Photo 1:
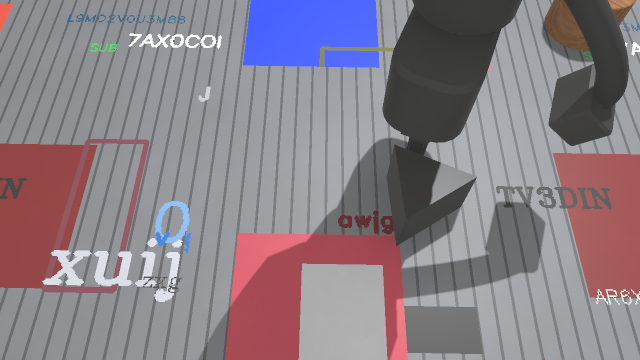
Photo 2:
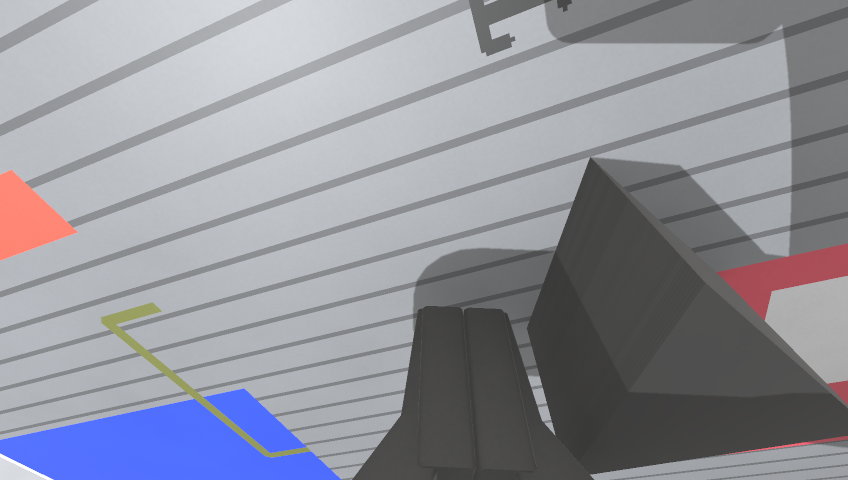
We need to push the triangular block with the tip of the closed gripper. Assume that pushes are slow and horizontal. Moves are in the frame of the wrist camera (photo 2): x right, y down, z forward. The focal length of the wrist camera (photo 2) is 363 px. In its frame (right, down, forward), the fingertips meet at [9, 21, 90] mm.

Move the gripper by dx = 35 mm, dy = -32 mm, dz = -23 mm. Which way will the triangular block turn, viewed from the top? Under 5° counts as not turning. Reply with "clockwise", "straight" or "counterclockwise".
clockwise

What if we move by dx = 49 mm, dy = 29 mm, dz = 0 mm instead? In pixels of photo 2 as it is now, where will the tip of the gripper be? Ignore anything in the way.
[659, 440]
